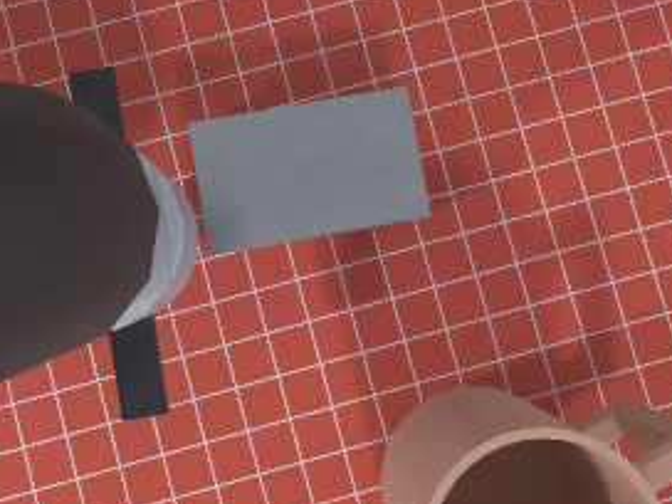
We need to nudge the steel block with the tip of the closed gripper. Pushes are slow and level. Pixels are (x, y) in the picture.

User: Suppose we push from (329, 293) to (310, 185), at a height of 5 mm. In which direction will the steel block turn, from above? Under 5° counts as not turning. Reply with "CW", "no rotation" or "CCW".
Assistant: no rotation
